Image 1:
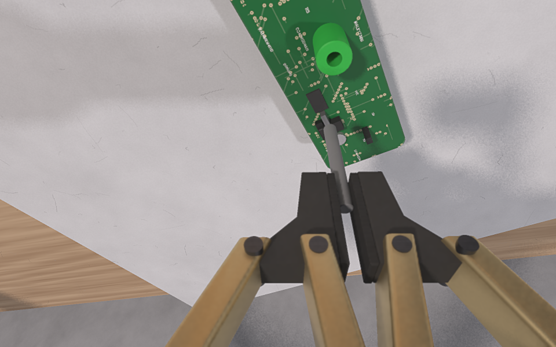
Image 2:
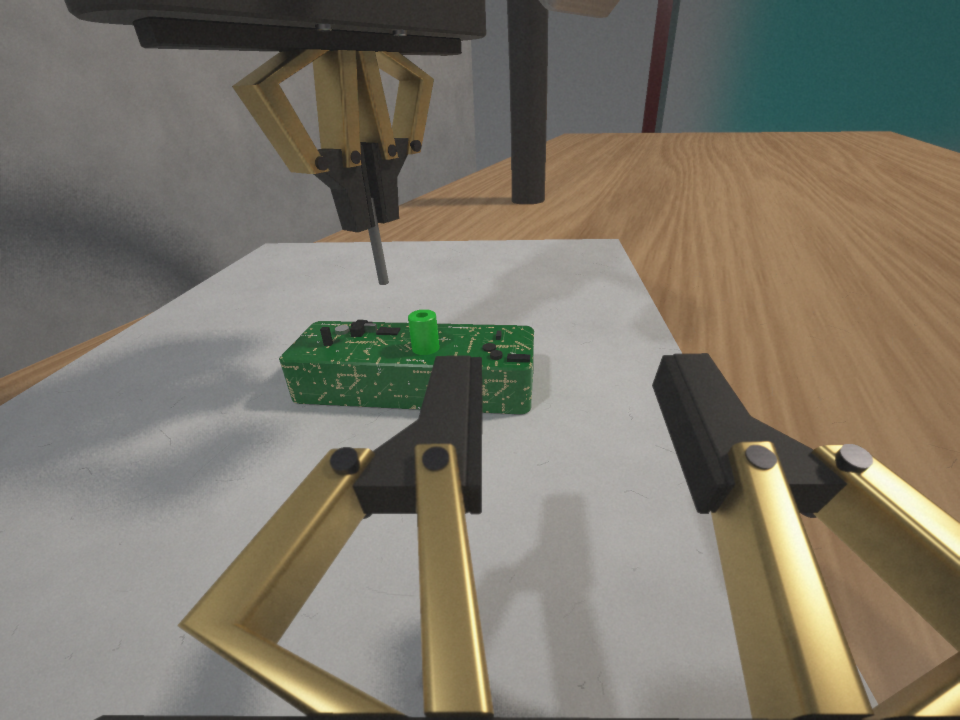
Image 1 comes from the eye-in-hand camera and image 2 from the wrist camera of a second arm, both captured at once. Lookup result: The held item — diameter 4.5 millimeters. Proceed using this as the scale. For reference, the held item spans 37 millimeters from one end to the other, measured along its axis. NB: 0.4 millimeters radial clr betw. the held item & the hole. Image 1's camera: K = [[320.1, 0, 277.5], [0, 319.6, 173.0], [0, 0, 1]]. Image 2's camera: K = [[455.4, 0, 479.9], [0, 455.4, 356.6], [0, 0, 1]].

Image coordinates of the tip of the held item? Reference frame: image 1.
(329, 128)
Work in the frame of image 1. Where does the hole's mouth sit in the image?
(334, 59)
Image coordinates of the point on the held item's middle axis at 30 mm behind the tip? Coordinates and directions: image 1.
(341, 190)
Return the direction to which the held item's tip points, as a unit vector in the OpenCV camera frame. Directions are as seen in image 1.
[-0.01, -0.72, 0.70]
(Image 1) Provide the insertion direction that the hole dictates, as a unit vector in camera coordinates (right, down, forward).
[0.01, -0.70, 0.72]
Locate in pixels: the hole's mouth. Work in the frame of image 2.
(421, 314)
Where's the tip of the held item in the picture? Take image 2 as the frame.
(384, 283)
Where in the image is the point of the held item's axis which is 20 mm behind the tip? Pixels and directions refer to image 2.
(375, 239)
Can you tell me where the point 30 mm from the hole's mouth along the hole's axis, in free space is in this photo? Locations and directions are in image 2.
(413, 247)
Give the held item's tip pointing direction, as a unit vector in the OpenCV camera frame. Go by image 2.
[0.07, 0.86, 0.51]
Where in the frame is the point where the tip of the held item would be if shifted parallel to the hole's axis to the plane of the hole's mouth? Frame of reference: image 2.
(387, 304)
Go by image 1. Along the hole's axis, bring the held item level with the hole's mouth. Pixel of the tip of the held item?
(326, 113)
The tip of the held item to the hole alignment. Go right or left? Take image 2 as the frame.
Right
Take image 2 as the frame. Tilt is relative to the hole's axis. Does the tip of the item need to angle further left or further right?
Further left
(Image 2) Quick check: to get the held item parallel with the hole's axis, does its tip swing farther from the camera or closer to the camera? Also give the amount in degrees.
Farther, 1°
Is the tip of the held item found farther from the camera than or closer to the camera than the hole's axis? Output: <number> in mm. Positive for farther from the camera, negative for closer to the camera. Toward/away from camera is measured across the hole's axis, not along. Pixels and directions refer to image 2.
16.0
